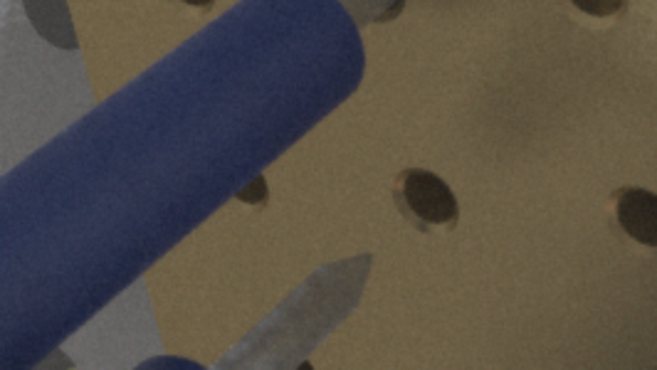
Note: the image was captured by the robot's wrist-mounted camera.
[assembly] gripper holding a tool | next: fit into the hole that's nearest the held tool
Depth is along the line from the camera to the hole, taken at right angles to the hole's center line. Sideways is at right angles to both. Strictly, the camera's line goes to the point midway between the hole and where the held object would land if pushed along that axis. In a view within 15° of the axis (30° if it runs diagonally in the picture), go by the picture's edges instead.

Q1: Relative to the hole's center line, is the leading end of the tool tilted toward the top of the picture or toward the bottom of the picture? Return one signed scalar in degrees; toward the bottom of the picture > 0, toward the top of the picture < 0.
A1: 0
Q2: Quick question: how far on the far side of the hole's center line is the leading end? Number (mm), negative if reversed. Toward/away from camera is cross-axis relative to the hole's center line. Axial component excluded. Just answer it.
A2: 0
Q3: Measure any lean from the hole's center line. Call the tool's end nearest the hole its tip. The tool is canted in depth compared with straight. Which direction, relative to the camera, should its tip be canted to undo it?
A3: Toward the camera
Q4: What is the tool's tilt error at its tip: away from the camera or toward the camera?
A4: The tip is off by 9° away from the camera.
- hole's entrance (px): (425, 201)
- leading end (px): (370, 255)
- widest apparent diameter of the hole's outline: 61 px
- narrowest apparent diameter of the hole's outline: 43 px
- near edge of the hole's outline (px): (440, 186)
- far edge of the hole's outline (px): (410, 216)
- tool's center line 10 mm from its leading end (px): (304, 318)
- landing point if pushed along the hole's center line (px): (425, 201)
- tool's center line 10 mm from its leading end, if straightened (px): (293, 331)
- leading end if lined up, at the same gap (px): (370, 256)
